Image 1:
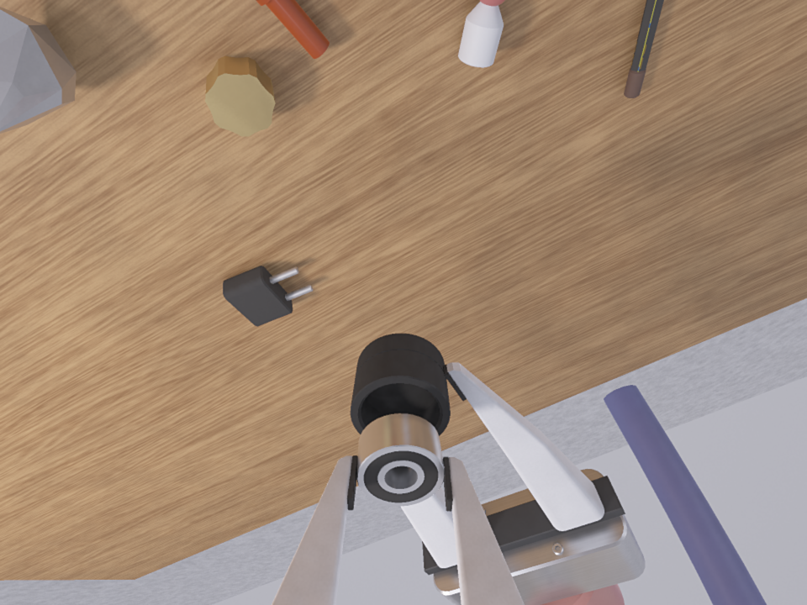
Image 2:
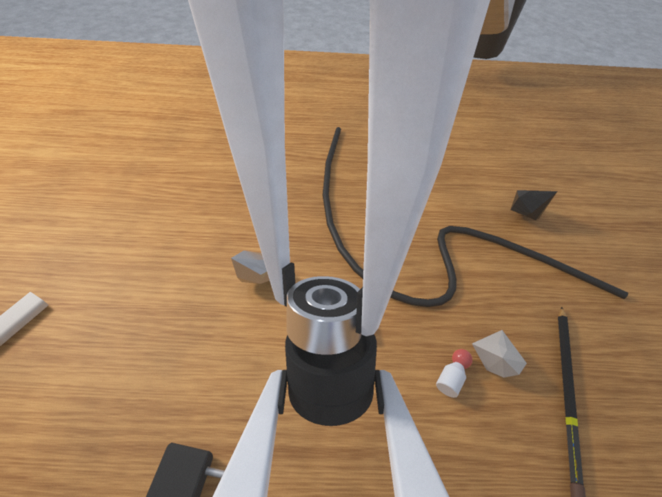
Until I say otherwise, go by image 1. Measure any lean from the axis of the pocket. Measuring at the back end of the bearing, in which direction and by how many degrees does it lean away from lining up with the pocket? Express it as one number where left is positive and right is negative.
-3°
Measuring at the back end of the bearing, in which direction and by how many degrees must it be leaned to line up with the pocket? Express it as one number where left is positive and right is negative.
+3°
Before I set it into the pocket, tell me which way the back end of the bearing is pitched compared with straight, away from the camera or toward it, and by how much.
Toward the camera by 2°
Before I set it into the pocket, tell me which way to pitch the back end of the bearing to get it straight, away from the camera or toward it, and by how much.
Away from the camera by 2°
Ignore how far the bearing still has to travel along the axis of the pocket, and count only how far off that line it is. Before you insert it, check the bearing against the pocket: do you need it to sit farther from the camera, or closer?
Closer
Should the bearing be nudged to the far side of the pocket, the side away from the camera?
No
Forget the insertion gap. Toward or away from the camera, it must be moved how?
Toward the camera
